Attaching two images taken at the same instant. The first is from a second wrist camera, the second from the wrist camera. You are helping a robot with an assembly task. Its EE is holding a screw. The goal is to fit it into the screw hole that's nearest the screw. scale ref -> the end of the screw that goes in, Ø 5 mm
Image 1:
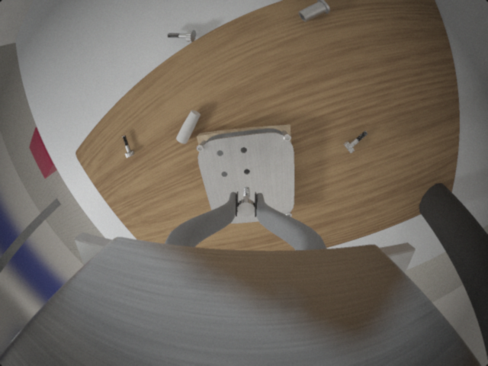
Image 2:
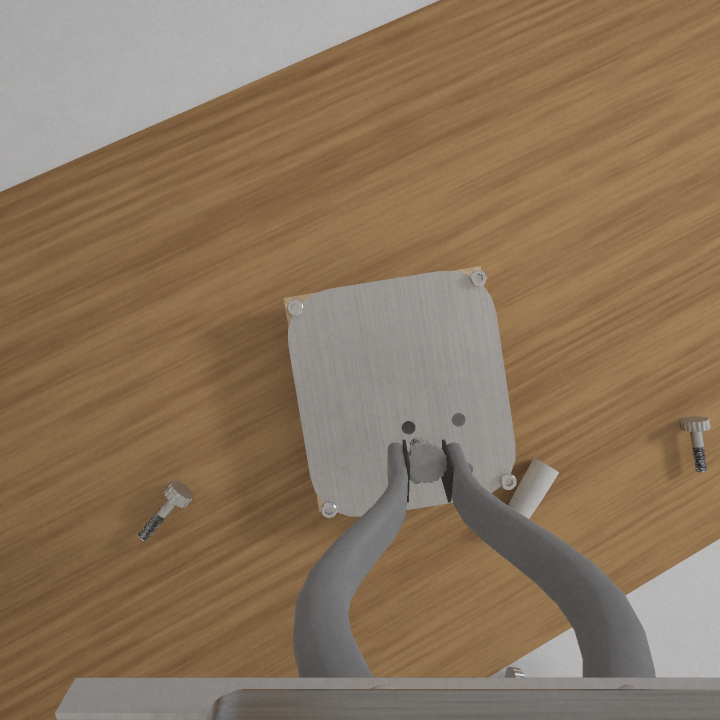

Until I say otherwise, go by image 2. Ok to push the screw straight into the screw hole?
Yes. It's lined up and straight, so guide it straight in.
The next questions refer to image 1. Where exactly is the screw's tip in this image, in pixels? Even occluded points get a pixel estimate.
[246, 189]
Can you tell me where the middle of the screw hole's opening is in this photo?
[246, 171]
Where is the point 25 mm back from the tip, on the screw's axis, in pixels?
[246, 209]
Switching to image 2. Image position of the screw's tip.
[417, 443]
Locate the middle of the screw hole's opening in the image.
[408, 427]
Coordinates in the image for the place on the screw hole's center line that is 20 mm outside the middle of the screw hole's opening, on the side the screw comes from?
[414, 438]
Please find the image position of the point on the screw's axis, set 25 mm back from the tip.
[427, 462]
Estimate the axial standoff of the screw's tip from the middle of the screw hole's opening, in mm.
29.2 mm
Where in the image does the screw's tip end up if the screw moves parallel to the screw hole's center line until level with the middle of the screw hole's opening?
[408, 427]
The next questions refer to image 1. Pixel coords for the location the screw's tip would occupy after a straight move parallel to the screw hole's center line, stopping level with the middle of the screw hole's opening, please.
[246, 171]
